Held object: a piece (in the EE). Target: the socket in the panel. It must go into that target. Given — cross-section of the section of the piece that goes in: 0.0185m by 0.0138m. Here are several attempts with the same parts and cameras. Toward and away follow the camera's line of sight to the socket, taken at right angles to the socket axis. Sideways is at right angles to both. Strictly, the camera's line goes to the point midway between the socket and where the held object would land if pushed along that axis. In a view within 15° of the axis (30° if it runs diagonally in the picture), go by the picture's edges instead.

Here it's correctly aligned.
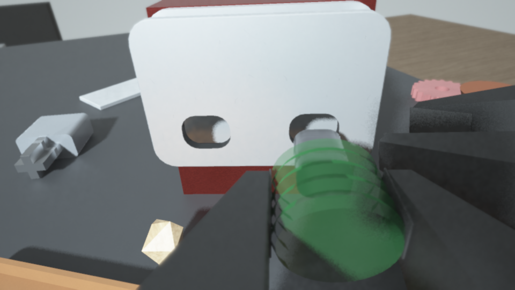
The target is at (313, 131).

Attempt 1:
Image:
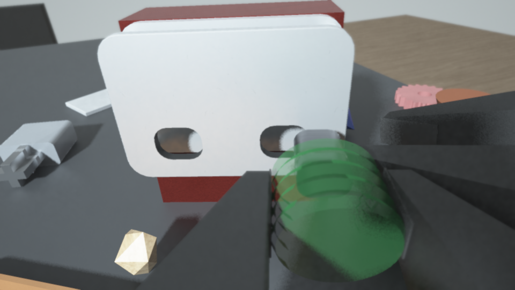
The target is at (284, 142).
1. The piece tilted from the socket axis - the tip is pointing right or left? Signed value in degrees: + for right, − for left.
+1
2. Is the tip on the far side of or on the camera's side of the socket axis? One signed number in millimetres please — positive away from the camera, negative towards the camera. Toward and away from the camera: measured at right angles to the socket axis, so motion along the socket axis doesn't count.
-2.7
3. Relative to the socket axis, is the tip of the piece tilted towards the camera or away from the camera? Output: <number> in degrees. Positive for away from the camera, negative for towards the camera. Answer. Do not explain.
0
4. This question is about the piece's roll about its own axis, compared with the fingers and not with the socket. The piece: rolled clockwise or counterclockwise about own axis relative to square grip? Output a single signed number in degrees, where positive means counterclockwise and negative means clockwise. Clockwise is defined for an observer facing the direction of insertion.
0
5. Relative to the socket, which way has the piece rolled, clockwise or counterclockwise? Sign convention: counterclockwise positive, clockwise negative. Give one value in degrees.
0
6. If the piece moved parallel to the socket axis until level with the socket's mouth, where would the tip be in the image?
(313, 132)
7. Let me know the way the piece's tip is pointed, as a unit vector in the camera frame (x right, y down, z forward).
[0.05, -0.52, 0.86]

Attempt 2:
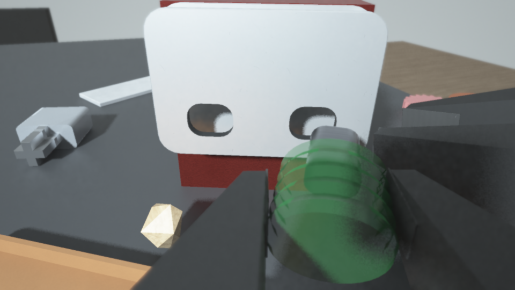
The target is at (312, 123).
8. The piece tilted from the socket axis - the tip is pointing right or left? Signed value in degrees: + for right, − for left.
+12
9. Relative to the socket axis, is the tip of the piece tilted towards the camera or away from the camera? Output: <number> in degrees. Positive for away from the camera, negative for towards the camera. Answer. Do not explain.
-3
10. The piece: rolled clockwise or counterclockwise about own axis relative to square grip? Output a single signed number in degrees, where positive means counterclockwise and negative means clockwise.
-3
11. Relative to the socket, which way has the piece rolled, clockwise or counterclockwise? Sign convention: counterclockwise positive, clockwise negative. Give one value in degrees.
-1
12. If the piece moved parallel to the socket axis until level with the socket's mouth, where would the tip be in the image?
(327, 120)
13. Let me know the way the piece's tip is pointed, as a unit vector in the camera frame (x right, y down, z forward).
[0.22, -0.56, 0.80]

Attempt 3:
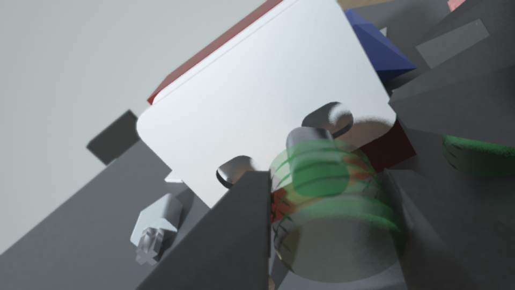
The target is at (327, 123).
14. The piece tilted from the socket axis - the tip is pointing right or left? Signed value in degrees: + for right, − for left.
-4
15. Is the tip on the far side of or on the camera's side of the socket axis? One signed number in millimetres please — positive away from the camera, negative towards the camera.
+0.4
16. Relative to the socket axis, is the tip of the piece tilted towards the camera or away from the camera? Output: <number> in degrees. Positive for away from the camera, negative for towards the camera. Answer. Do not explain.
-3
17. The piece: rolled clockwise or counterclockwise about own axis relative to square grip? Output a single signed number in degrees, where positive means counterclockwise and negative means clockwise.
-9
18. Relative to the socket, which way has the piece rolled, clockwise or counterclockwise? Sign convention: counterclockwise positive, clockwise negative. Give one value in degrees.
-41
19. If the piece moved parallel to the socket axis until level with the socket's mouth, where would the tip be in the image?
(306, 129)
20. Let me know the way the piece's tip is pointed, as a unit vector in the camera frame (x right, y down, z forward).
[-0.03, -0.55, 0.84]

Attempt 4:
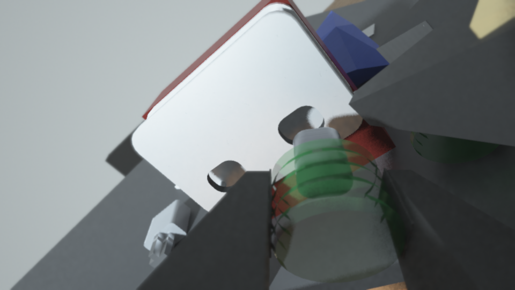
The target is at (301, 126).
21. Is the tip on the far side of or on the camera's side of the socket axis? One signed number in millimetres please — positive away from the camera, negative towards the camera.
-2.5
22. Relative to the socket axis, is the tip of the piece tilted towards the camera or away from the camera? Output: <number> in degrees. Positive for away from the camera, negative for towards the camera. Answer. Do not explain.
-1
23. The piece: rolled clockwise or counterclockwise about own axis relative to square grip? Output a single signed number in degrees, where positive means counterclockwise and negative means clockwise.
+8
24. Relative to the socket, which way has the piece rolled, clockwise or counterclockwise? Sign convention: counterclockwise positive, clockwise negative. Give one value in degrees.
-30
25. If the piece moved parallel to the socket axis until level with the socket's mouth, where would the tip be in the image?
(311, 119)
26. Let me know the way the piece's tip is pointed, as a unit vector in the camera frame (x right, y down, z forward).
[0.05, -0.53, 0.85]

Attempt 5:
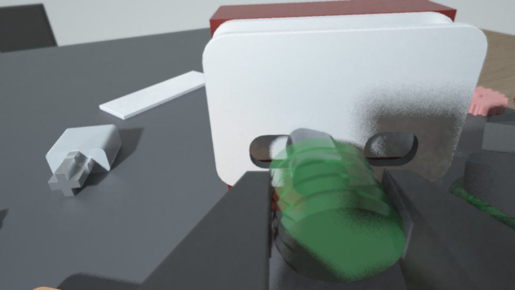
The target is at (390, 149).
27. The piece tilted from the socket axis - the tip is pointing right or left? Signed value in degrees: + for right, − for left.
-3
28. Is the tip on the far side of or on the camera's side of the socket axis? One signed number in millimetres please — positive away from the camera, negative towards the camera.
-17.2
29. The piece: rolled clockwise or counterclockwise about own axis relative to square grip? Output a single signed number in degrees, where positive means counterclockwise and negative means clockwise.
-16
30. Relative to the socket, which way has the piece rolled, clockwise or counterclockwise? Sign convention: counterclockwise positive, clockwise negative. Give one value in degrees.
-16
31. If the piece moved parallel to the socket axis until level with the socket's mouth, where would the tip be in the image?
(308, 143)
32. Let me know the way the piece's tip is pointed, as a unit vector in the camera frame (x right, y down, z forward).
[-0.03, -0.51, 0.86]

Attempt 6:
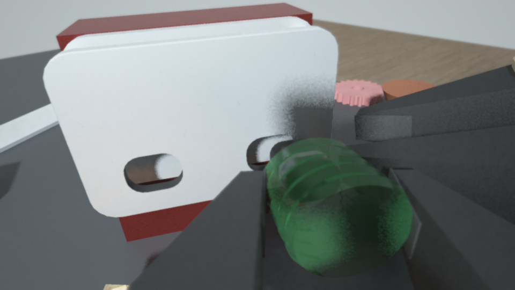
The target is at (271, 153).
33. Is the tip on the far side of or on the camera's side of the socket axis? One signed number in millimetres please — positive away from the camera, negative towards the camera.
+3.7
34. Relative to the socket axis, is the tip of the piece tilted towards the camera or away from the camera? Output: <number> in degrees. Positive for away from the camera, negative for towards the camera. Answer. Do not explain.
+8
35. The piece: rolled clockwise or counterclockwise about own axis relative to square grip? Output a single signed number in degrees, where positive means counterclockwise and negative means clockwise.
+2
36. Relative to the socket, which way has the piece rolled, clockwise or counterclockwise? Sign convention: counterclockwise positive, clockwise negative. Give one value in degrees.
-1
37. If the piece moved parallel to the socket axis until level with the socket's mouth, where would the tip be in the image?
(289, 151)
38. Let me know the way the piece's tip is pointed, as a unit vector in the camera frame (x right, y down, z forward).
[-0.21, -0.35, 0.91]

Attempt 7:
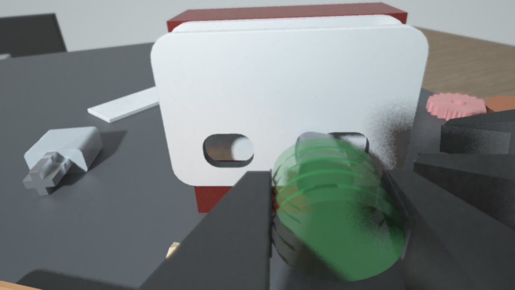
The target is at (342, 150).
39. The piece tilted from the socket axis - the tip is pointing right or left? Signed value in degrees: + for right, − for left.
0
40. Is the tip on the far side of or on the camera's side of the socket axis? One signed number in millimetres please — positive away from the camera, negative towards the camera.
-4.7
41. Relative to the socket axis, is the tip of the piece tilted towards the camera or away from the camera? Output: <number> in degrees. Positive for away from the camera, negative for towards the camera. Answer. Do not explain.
+2
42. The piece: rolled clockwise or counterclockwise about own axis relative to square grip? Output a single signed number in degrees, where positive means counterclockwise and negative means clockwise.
-10
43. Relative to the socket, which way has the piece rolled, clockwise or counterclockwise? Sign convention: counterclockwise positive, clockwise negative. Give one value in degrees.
-10
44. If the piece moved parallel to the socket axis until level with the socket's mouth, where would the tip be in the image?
(317, 146)
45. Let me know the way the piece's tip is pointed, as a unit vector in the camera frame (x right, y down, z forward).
[0.07, -0.46, 0.88]
